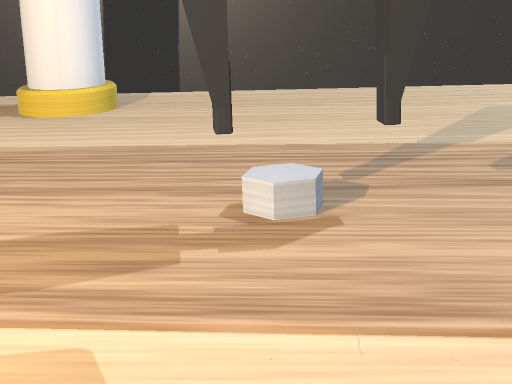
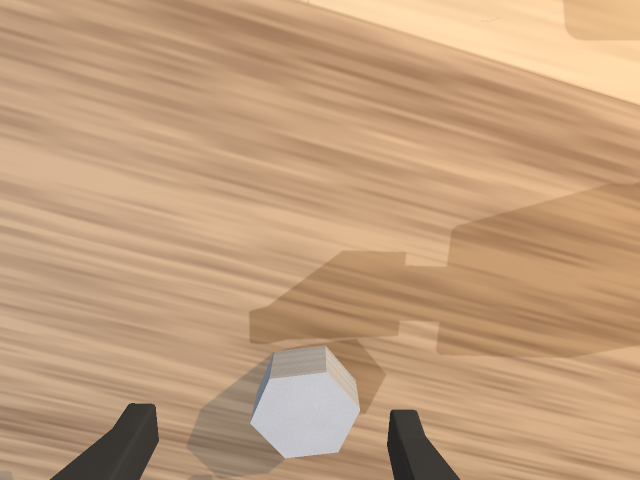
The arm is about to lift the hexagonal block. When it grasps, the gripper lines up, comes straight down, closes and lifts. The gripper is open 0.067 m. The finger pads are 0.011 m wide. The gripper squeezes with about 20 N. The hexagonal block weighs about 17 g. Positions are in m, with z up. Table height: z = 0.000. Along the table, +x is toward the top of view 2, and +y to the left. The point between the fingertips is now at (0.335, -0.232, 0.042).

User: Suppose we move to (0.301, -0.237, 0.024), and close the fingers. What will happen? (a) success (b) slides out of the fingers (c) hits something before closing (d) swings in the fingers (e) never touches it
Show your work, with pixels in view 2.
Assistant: Open fingertips: (202, 466) and (389, 470)
Their height above the table: 0.024 m
Way in: clear.
Between the pads: nothing. They close 0.007 m short of it.
Answer: e
